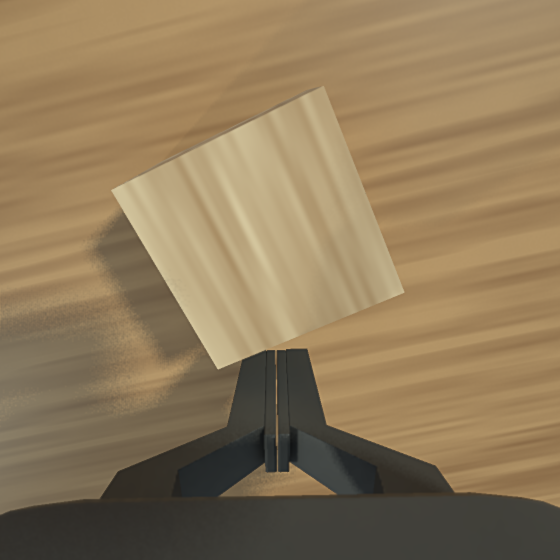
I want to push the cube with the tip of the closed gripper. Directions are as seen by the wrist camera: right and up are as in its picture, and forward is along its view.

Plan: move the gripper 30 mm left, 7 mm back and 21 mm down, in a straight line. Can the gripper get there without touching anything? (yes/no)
yes

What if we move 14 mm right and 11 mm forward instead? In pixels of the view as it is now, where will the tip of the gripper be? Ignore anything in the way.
(327, 358)

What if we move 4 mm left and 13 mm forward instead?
(263, 357)

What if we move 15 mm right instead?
(334, 365)

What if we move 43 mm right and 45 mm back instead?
(559, 420)
